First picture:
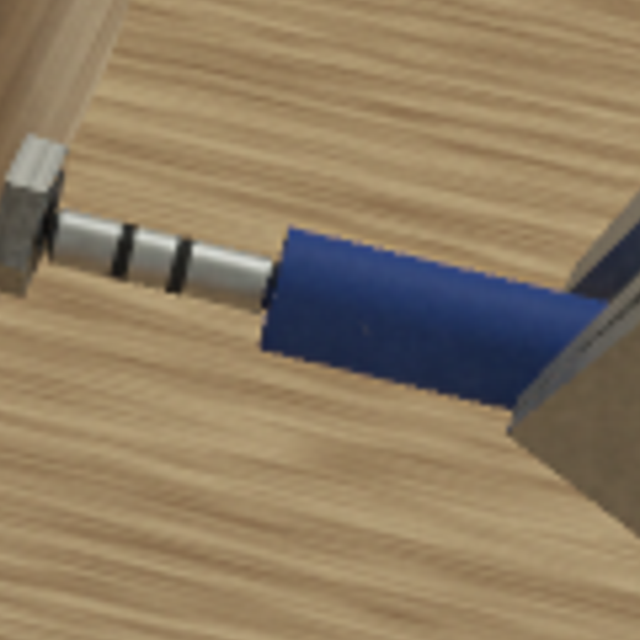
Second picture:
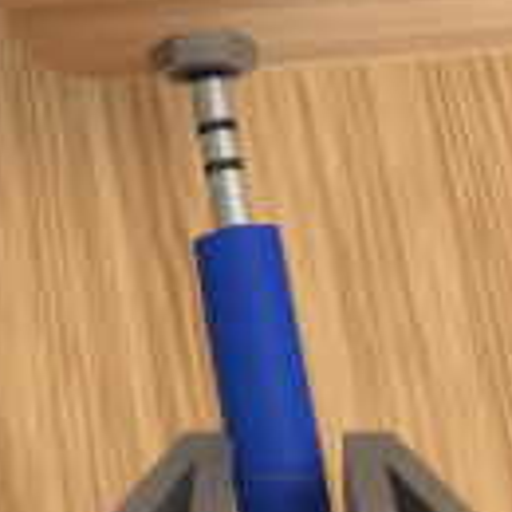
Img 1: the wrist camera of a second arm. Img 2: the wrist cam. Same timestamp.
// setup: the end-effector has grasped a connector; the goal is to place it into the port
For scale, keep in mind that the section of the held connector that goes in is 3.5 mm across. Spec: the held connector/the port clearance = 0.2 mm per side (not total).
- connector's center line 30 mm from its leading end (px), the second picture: (270, 428)
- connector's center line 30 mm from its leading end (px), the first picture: (533, 351)
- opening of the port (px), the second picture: (204, 73)
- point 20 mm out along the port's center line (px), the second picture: (221, 303)
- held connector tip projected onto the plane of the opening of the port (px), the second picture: (207, 75)
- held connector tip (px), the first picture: (48, 233)
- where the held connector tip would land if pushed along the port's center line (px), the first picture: (44, 232)
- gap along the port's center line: 0.0 cm
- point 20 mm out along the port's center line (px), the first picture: (363, 321)
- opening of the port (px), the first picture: (45, 223)
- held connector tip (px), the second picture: (207, 78)
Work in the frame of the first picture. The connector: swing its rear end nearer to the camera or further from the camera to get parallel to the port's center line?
nearer
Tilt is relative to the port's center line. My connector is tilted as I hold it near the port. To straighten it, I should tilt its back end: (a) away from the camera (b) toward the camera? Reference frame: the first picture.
b
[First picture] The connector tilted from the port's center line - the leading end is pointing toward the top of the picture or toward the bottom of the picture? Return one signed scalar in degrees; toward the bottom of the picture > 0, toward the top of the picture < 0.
4
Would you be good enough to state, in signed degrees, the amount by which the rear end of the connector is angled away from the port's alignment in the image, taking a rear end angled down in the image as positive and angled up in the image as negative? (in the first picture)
-4°
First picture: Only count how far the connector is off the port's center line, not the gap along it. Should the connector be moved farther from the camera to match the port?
No
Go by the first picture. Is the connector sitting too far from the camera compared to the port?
Yes
